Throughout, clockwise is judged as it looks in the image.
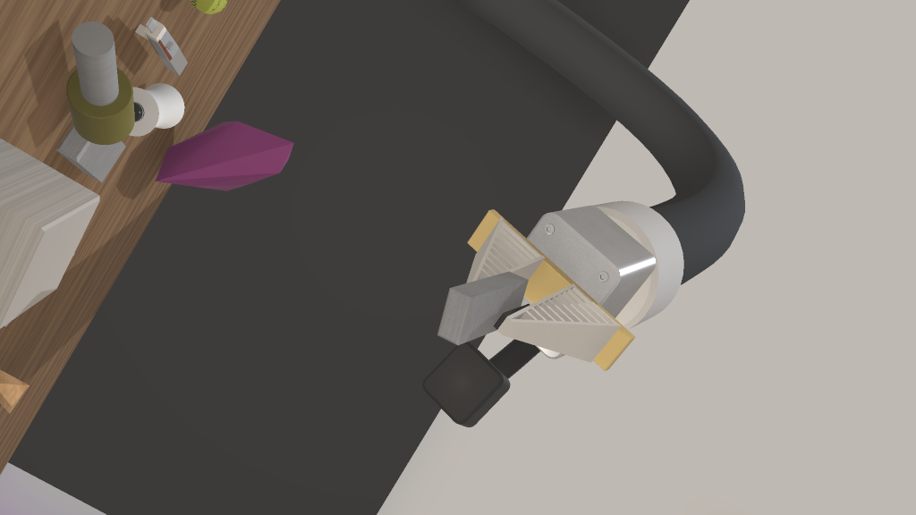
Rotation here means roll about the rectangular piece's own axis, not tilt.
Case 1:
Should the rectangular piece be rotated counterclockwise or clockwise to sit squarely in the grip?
clockwise
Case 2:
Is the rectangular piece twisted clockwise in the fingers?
no
